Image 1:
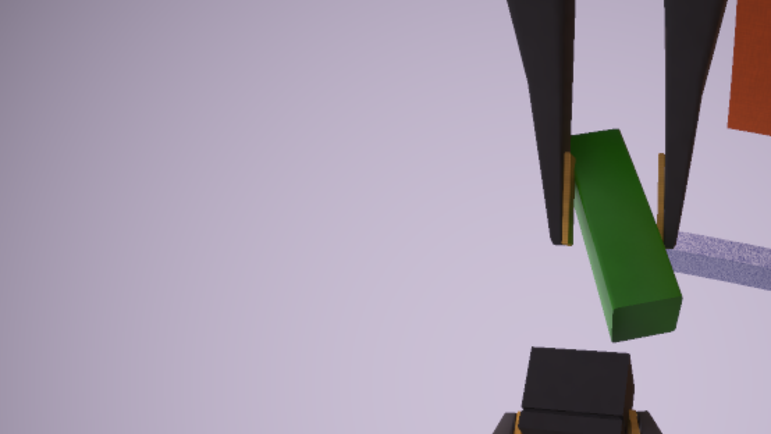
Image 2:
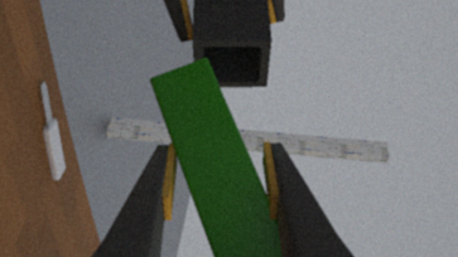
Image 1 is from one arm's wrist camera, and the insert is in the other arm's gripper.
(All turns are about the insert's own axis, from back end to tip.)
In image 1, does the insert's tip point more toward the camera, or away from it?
toward

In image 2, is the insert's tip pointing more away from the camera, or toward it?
away

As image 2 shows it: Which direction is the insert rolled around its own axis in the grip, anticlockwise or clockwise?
anticlockwise

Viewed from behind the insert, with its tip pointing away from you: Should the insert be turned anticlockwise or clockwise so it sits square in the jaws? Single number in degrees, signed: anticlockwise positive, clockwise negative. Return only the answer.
-6.3
